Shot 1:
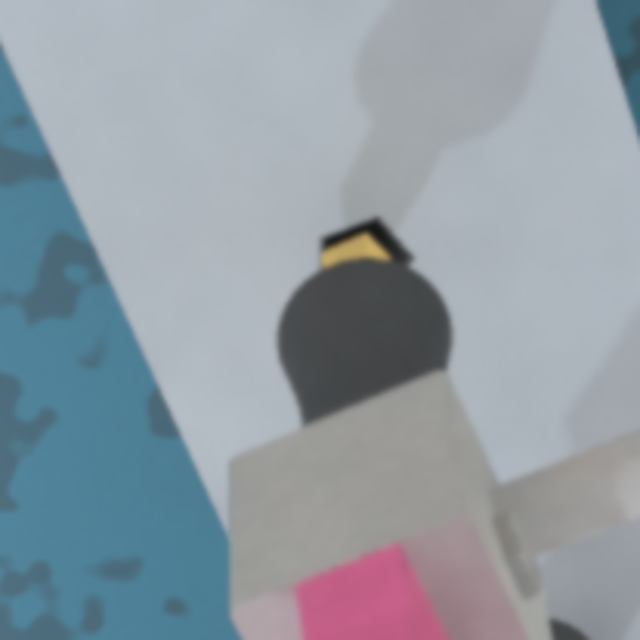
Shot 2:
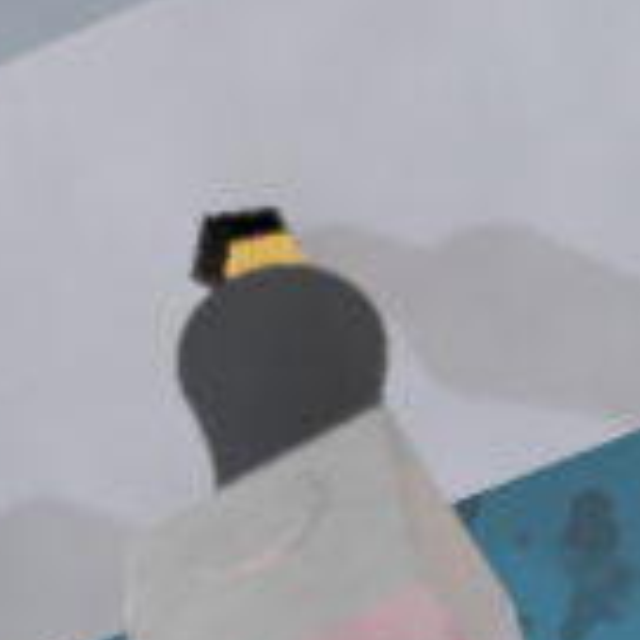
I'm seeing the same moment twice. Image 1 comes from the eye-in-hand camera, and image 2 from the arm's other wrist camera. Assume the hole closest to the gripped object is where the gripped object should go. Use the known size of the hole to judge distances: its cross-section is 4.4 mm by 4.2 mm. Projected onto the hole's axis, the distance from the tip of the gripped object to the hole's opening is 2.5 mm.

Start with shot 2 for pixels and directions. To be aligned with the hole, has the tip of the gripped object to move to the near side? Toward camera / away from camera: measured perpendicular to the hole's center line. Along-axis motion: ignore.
No

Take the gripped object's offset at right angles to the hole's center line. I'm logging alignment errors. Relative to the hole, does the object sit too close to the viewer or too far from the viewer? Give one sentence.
It sits too close to the viewer.

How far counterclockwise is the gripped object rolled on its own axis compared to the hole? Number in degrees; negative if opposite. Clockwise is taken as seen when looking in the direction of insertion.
4

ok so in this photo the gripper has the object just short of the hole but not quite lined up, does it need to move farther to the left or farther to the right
farther to the left

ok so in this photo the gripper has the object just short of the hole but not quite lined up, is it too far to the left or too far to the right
too far to the right

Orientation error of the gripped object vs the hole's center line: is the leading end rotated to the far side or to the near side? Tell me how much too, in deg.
Far side, 2 deg

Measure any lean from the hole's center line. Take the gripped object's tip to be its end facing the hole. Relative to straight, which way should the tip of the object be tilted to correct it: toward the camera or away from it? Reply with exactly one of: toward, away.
toward
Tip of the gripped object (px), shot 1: (356, 269)
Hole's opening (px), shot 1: (362, 261)
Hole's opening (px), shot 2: (246, 256)
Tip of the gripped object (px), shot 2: (267, 271)
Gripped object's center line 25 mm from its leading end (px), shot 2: (319, 579)
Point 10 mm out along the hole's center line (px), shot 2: (243, 374)
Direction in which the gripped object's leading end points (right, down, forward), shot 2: [-0.03, -0.45, 0.89]
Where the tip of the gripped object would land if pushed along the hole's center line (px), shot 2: (268, 243)
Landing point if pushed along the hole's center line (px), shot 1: (353, 245)
